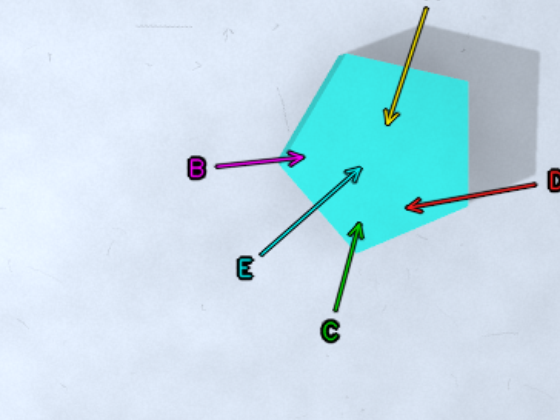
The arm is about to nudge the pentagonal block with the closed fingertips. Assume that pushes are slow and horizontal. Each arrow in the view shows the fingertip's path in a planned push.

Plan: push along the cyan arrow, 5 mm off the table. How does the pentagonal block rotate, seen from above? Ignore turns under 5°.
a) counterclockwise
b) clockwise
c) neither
c
